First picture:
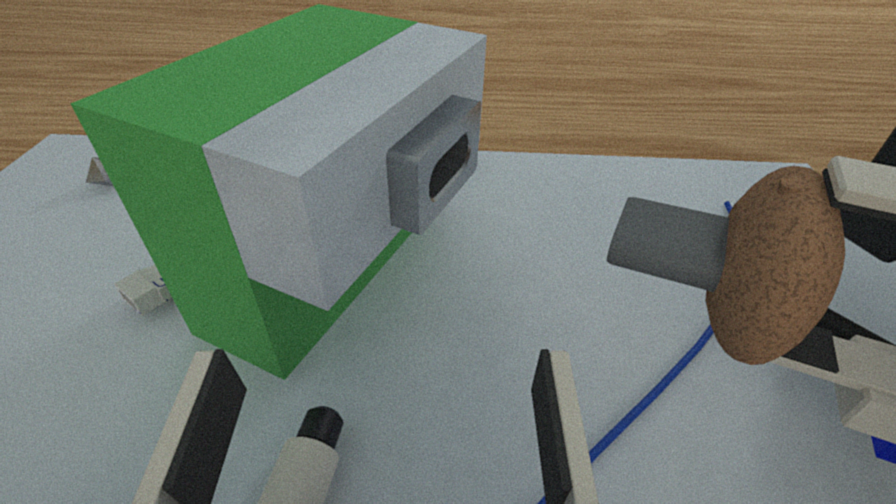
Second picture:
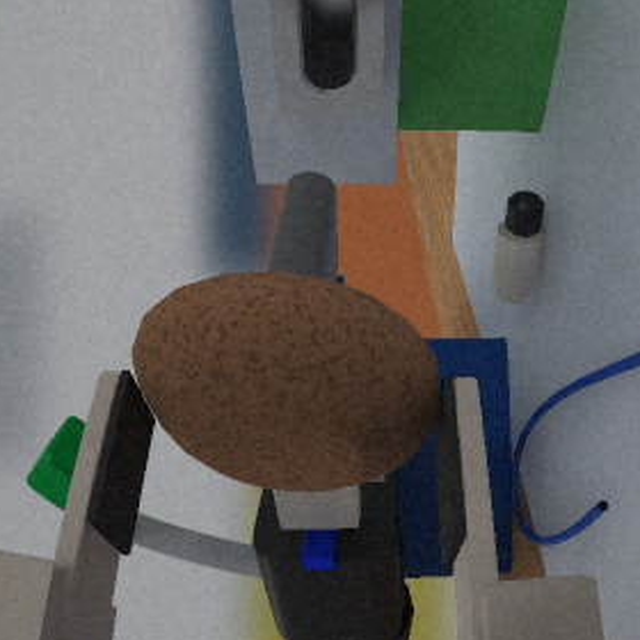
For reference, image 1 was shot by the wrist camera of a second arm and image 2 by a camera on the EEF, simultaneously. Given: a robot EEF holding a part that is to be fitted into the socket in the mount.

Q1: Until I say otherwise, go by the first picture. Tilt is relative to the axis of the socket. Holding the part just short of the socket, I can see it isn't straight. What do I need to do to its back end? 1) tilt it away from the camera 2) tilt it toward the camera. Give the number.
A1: 1
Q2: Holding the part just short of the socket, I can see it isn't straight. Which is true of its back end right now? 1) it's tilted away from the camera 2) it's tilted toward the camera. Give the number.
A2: 2
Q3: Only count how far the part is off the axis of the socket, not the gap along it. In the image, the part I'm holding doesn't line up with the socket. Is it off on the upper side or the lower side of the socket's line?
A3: lower
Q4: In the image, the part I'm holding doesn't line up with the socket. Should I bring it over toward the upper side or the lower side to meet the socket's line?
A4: upper
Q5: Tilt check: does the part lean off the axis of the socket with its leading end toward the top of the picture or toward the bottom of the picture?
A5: Down
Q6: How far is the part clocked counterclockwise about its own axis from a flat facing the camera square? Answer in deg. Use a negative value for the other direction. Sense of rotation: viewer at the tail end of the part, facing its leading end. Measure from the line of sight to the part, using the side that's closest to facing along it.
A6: 36
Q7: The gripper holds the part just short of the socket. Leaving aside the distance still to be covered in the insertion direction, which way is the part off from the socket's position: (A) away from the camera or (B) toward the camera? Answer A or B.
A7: B
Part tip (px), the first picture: (617, 228)
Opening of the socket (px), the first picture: (451, 165)
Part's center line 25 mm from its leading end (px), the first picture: (710, 250)
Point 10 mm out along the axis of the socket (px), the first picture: (478, 173)
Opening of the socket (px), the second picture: (327, 41)
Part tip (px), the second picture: (314, 221)
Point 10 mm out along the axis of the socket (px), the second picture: (325, 60)
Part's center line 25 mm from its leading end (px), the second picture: (297, 323)
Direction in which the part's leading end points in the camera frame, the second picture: [0.07, -0.75, 0.66]
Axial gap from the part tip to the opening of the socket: 58 mm
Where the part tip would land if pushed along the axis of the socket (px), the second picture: (327, 68)
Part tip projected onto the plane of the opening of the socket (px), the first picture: (440, 176)
